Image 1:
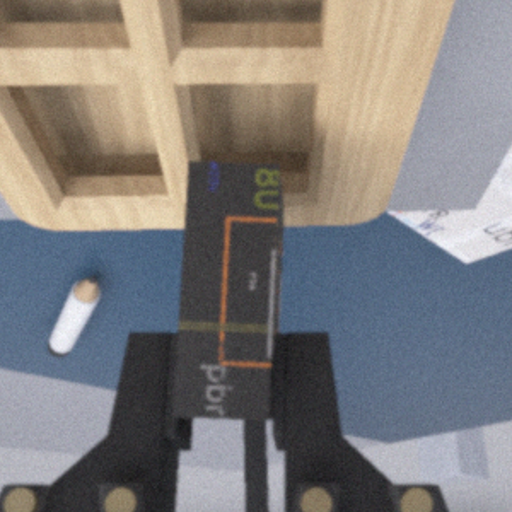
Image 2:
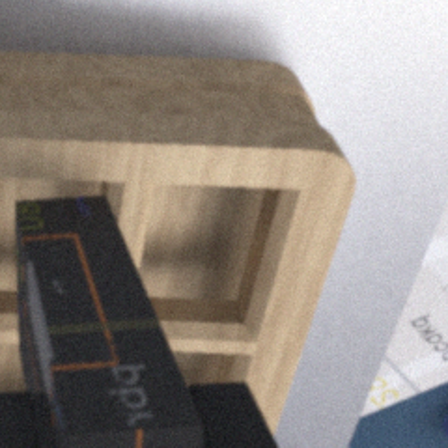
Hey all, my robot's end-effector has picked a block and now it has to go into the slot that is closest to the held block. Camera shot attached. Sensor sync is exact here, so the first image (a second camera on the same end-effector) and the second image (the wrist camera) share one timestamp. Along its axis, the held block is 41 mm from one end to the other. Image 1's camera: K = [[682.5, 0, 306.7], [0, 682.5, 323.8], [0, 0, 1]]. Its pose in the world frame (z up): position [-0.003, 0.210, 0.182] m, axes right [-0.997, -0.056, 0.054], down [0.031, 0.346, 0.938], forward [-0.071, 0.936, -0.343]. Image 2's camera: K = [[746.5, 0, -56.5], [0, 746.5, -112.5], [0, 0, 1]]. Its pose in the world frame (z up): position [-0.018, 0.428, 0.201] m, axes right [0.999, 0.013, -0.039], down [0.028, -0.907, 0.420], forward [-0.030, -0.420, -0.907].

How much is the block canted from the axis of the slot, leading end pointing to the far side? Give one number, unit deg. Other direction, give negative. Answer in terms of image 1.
-14
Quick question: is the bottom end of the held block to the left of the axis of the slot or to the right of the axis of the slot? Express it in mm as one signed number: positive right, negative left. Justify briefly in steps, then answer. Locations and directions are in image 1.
Leading end at (241, 189), slot at (255, 154)
Gap along the axis ≈ 5.1 mm
Pushed straight in, it lands at (241, 165)
Its miss has a component of 15.1 px left
Scale that way ≈ 5.5 px/mm
Offset = 15.1 / 5.5 = 2.7 mm
So: -2.7
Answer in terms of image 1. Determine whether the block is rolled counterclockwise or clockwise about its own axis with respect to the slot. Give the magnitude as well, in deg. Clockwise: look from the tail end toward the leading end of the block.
counterclockwise, 3°
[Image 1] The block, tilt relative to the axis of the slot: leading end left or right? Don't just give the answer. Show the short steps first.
Leading end at (241, 189)
30 mm back along its center line: (233, 353)
If it were straight, that would be at (245, 345)
The difference has a component of 13.1 px left
At about 5.85 px/mm, that's 13.1 / 5.85 = 2.2 mm
Its tail end leans asin(2.2 / 30) = 4° that way, so its leading end points right
So: right
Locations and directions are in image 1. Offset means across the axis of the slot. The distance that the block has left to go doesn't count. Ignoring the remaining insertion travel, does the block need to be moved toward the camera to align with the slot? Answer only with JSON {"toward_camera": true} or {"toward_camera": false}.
{"toward_camera": true}
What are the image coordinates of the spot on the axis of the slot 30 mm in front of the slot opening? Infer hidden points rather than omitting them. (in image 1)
(260, 309)
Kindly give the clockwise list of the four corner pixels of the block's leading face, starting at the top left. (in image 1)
(188, 160), (279, 164), (284, 212), (211, 209)
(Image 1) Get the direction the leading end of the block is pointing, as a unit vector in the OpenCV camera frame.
[0.04, -0.99, 0.12]
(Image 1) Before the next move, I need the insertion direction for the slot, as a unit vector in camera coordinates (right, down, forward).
[-0.05, -0.94, 0.34]
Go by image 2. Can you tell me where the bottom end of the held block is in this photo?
(61, 273)
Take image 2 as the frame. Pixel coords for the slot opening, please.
(40, 260)
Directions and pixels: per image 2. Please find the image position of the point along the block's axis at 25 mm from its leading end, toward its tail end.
(98, 407)
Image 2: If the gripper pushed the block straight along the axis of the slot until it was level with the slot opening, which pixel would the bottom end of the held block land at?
(58, 247)
